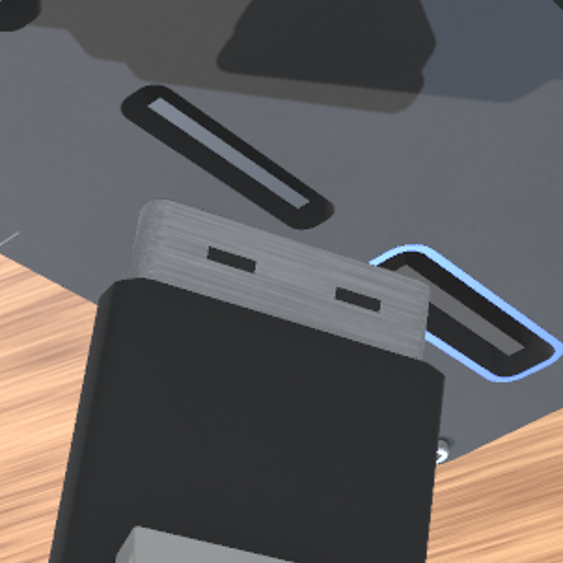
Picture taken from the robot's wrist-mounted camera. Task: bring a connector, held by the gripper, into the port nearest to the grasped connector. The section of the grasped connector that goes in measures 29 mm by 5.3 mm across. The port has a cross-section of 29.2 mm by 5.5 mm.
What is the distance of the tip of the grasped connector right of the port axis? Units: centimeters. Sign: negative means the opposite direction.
0.4
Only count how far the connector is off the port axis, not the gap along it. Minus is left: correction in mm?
-4 mm
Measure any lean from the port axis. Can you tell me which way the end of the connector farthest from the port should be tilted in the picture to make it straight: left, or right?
Right
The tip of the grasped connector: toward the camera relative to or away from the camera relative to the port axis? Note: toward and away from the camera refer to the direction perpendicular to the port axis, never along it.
toward
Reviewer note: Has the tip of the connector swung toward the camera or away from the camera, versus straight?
The tip has swung 9.8° toward the camera.
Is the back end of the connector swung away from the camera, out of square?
Yes
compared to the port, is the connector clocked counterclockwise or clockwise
counterclockwise
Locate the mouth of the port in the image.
[233, 162]
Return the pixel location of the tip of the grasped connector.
[289, 249]
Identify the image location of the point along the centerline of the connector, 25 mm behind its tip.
[252, 506]
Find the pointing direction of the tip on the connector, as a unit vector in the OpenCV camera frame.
[0.13, -0.93, 0.36]
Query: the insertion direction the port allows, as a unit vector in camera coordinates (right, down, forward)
[-0.15, -0.84, 0.52]
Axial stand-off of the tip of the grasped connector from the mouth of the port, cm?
1.3 cm
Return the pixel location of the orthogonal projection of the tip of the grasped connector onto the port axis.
[251, 269]
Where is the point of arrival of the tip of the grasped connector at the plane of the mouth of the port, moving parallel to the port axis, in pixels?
[270, 142]
